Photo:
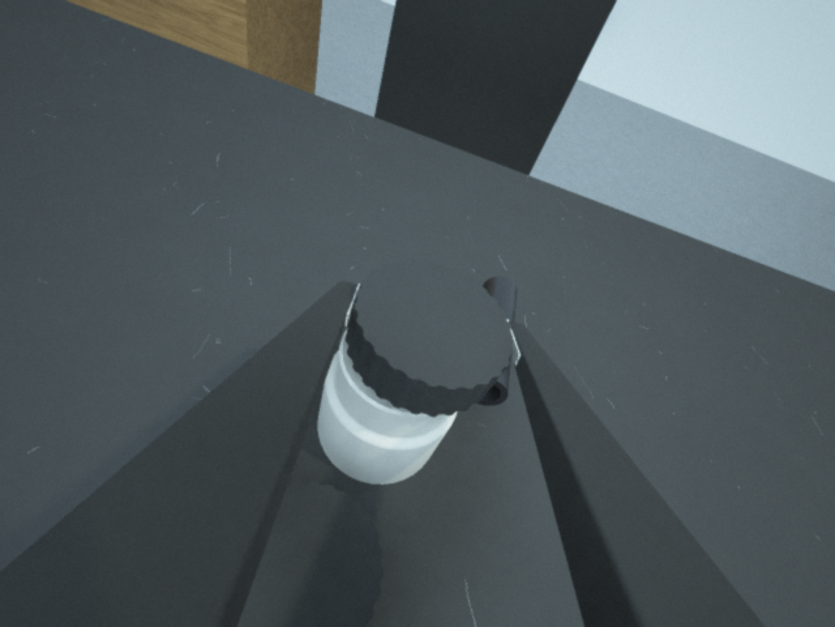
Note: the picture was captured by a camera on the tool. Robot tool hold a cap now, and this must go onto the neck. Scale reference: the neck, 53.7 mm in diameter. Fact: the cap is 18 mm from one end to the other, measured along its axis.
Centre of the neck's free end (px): (407, 355)
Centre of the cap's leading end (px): (422, 346)
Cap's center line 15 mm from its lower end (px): (435, 321)
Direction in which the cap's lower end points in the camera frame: [-0.32, 0.65, 0.69]
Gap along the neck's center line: 10 mm
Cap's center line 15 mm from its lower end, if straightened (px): (433, 321)
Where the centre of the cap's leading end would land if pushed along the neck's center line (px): (416, 361)
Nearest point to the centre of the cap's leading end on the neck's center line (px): (413, 340)
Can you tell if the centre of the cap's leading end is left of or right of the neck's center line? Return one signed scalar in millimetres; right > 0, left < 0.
4
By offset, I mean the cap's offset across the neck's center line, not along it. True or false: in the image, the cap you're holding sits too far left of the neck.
False
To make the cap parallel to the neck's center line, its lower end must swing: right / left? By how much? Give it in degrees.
Right, 2.3°
